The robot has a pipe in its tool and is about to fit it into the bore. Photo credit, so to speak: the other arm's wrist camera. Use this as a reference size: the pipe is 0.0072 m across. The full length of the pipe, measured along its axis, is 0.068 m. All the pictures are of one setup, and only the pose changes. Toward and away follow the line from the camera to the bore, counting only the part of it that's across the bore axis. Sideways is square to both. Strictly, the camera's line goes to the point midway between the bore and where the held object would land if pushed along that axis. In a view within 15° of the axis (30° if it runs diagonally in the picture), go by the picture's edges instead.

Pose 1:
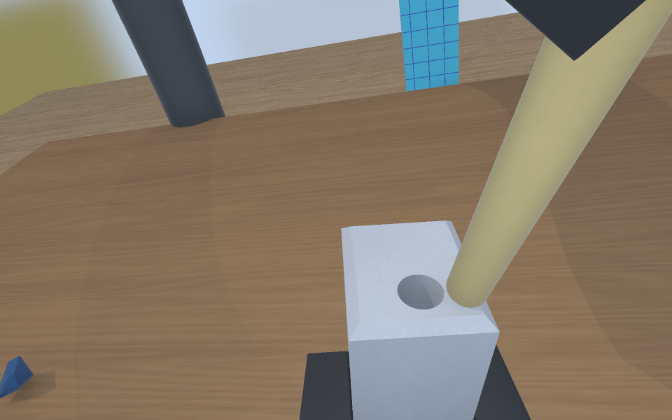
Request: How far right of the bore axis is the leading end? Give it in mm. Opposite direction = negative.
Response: +7.7

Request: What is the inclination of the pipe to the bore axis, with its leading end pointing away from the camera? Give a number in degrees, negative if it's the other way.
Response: +17

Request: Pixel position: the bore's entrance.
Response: x=420, y=291

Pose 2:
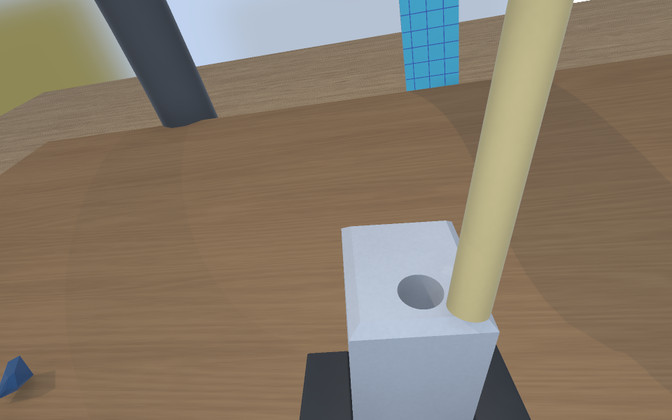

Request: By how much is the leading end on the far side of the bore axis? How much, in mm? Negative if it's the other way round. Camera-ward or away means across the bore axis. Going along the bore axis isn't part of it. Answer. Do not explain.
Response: -2.5

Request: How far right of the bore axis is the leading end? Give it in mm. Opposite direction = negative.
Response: +8.2

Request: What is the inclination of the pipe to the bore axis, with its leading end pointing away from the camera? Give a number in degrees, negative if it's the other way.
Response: -14

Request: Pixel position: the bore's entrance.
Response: x=420, y=291

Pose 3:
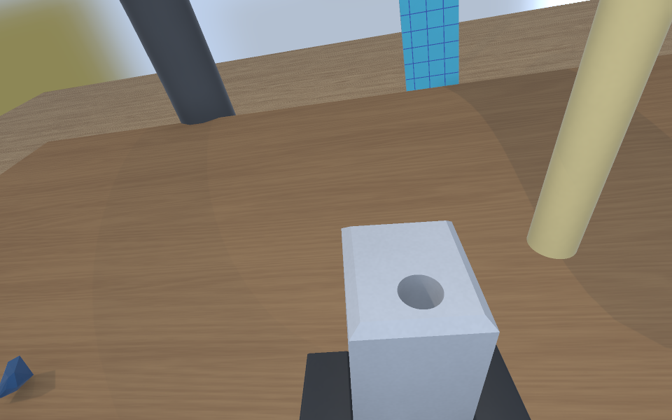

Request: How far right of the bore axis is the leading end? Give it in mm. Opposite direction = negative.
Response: +18.2

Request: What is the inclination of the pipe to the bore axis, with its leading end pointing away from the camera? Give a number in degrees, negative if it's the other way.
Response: 0

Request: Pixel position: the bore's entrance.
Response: x=420, y=291

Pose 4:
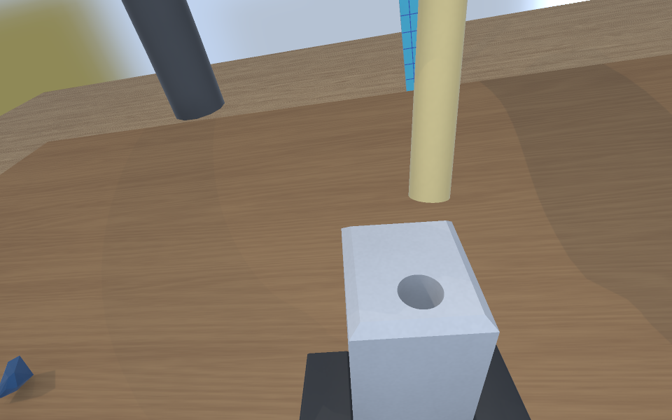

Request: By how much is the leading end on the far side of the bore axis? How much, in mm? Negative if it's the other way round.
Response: +9.9

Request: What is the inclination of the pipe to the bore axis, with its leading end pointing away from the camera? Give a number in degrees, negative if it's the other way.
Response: -16

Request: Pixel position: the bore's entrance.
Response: x=420, y=291

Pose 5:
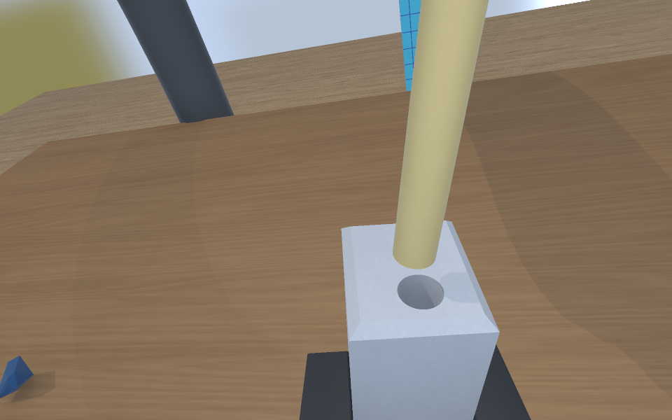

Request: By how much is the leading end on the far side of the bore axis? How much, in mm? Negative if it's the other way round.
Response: +0.6

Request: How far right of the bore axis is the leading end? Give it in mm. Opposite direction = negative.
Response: -1.7

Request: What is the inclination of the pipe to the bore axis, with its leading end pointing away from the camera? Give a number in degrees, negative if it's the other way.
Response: 0

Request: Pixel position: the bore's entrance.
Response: x=420, y=291

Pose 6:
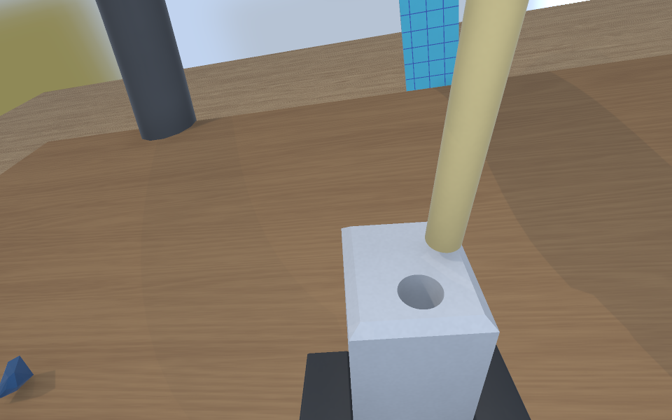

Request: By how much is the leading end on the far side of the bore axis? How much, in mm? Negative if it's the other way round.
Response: +12.1

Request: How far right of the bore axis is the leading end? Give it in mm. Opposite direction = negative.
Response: +3.0

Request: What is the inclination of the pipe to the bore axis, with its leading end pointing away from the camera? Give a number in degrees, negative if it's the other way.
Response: +7

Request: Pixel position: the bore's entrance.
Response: x=420, y=291
